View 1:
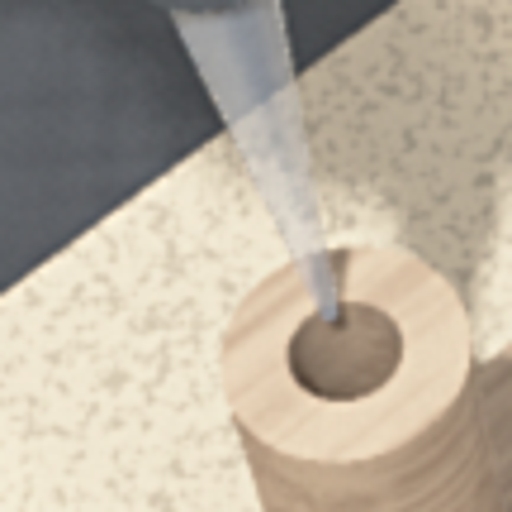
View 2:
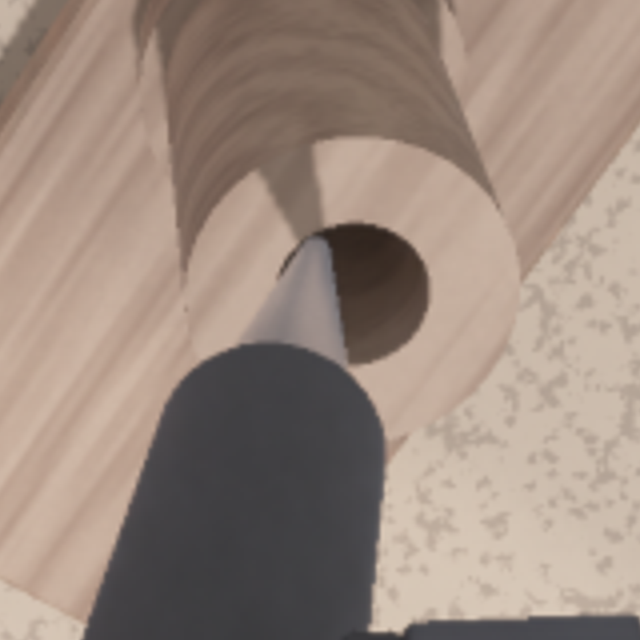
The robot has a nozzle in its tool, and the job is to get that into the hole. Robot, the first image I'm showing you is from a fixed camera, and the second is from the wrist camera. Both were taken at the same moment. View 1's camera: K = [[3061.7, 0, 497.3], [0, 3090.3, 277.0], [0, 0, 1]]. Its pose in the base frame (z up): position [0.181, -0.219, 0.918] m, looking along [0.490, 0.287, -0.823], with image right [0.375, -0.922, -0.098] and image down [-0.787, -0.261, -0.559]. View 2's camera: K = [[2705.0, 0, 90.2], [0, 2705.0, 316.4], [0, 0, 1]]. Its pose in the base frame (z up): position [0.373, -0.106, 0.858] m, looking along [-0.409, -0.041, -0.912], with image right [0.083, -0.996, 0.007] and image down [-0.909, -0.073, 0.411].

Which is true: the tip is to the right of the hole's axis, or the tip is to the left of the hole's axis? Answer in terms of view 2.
left
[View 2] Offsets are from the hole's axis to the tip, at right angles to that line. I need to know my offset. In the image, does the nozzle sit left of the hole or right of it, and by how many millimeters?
Left of it, 2 mm
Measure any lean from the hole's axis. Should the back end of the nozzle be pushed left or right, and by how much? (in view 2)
Right, 6°
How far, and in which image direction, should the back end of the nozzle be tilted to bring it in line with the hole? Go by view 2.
6° to the right
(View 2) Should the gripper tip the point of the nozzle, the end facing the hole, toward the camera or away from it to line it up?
Toward the camera
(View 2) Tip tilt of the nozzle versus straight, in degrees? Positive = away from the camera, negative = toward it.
+10°
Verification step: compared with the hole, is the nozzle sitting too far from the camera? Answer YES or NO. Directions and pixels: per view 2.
NO
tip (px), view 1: (329, 312)
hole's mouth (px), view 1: (345, 351)
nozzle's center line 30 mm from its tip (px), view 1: (245, 61)
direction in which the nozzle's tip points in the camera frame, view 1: [0.19, 0.68, 0.70]
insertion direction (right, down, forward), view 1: [0.10, 0.56, 0.82]
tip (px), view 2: (315, 250)
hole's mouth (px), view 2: (352, 295)
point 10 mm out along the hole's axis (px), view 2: (367, 358)
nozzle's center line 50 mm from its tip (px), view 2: (256, 515)
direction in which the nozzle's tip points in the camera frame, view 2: [0.14, -0.28, 0.95]
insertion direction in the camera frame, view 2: [-0.01, -0.41, 0.91]
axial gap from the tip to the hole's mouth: 0 mm
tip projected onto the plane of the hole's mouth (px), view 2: (315, 248)
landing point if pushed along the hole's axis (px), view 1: (330, 314)
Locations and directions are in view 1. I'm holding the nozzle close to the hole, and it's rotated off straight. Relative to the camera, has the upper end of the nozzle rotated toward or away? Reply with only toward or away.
away
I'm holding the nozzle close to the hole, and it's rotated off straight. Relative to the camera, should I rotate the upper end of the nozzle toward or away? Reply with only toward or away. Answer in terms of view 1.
toward
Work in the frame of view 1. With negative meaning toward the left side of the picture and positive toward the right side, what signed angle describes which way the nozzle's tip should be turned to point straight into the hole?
-3°
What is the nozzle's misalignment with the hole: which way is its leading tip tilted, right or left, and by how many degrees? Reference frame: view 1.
Right, 3 degrees
